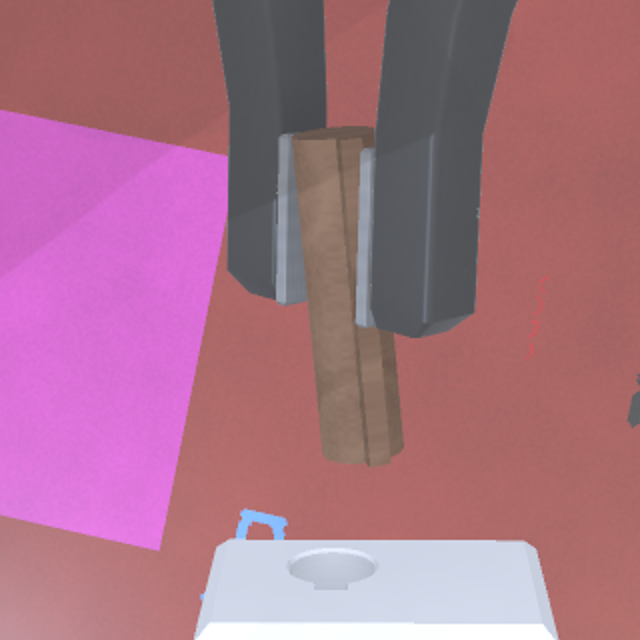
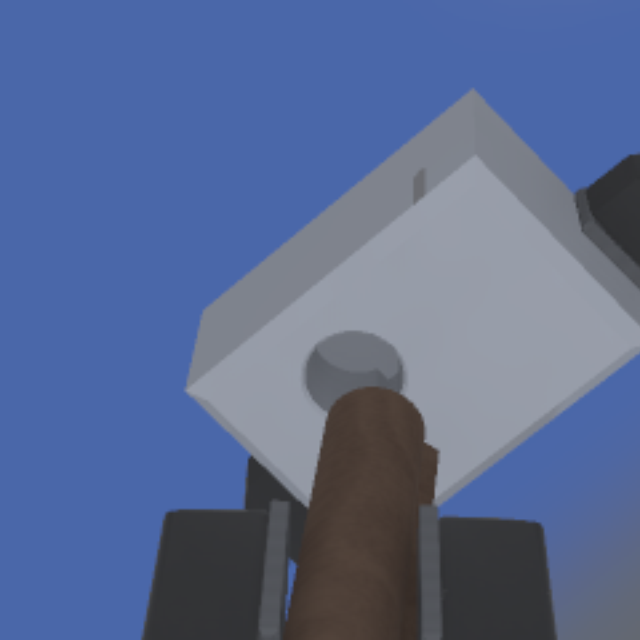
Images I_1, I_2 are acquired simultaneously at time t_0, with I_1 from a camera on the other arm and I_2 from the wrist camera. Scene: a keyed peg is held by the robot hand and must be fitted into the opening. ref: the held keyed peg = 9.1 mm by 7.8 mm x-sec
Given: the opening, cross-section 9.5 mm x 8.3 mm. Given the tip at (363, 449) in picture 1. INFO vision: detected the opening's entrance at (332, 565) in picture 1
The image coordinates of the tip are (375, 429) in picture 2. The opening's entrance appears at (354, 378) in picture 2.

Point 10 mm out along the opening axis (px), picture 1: (332, 467)
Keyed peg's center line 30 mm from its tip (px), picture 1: (334, 140)
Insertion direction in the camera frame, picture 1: [0.00, 0.98, 0.20]
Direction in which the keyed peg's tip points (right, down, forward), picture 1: [0.09, 0.98, 0.20]
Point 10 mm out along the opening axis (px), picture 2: (349, 441)
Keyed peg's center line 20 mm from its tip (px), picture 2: (348, 592)
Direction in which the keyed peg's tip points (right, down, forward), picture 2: [0.10, -0.39, 0.92]
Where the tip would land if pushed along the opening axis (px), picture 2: (379, 356)
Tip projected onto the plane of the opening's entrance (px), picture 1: (363, 565)
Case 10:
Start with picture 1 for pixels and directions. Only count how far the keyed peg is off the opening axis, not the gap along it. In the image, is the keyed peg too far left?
No
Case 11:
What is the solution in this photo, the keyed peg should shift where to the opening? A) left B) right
A
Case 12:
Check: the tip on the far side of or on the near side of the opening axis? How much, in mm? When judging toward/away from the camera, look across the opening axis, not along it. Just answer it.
0 mm
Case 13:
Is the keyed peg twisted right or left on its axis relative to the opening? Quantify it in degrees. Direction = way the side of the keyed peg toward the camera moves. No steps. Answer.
Right, 19°
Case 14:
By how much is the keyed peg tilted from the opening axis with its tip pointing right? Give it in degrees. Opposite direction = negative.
5
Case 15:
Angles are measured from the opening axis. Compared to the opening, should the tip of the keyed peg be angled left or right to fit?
Left.
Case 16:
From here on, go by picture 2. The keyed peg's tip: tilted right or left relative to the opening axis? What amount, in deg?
Right, 3°
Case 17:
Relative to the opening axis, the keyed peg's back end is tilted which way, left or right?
Left
